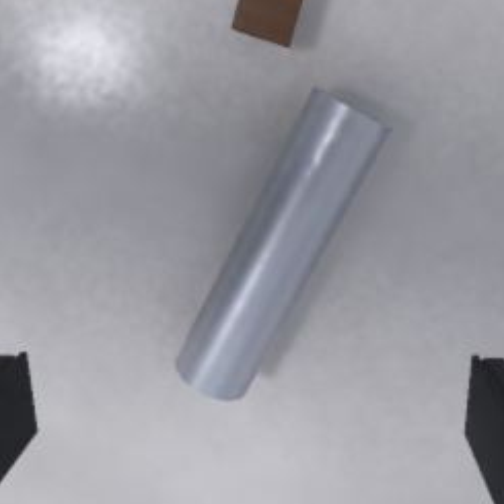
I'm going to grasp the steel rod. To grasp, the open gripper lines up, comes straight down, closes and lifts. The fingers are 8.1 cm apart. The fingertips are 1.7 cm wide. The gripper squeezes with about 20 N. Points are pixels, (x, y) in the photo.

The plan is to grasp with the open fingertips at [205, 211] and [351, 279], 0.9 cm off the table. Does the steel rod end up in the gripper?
Yes.
